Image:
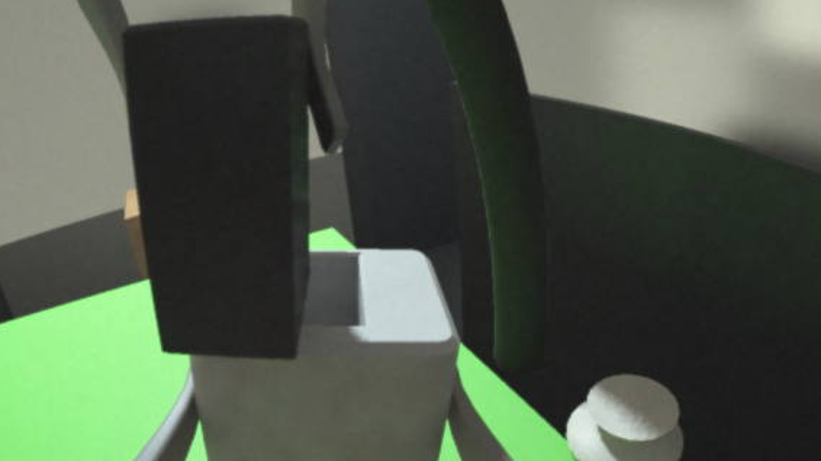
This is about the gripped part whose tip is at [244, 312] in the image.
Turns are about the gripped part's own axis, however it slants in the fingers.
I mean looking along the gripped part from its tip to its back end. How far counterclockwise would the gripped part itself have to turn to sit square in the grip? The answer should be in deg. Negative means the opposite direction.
-25.7
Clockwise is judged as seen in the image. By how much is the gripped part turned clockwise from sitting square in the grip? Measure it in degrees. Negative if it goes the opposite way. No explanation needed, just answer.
25.7
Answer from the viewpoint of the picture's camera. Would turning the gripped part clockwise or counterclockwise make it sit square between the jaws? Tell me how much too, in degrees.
counterclockwise, 25.7°
